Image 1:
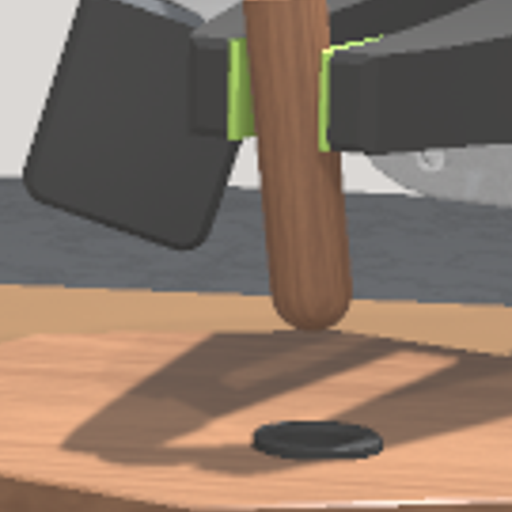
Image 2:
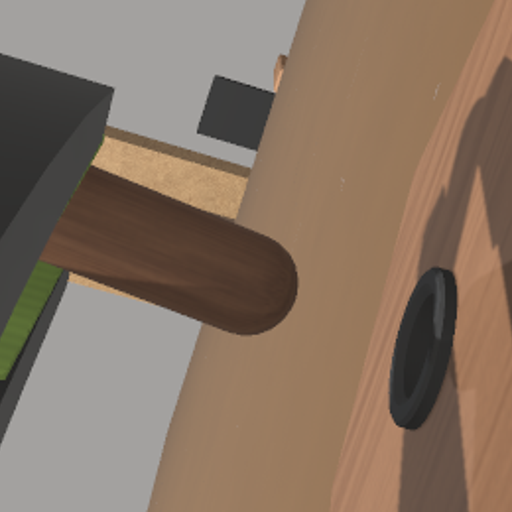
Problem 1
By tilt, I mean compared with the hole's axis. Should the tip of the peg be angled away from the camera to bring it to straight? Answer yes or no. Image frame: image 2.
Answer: no

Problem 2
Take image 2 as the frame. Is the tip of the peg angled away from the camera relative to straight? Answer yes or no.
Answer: yes

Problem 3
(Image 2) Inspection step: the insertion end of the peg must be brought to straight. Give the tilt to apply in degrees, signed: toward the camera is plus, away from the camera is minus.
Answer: 5°

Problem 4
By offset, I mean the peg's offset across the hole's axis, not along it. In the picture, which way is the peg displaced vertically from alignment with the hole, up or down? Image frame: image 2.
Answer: Up

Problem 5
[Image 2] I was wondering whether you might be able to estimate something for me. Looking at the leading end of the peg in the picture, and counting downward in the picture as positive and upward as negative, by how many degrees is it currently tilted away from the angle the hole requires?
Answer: +5°

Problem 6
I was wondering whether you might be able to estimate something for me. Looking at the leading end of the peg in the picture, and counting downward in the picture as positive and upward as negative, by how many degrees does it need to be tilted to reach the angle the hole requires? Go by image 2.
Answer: -5°
